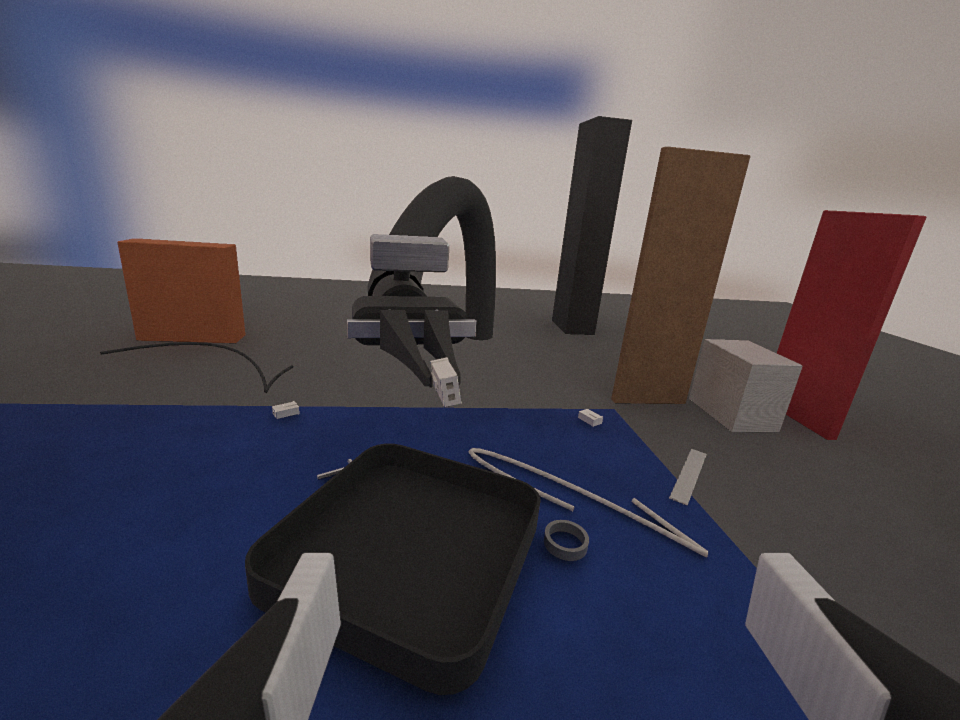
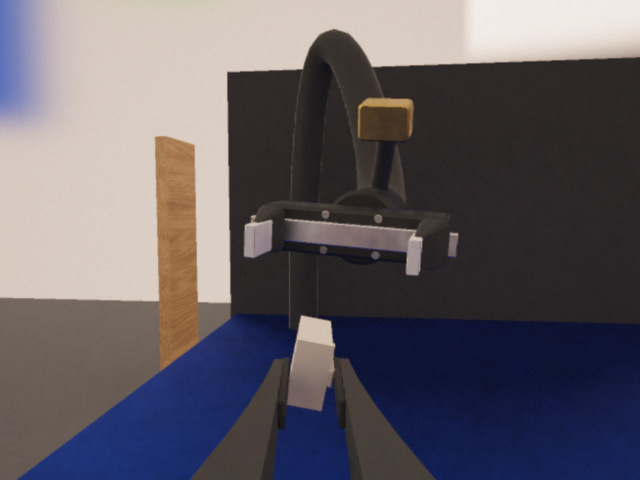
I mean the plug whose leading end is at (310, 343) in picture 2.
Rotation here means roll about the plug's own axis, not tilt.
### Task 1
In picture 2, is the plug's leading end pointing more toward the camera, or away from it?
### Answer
Away
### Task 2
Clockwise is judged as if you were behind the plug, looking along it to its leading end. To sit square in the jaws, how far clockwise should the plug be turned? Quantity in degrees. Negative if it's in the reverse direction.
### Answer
-11
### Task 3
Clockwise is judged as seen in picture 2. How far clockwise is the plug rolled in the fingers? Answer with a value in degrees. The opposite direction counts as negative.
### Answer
+11
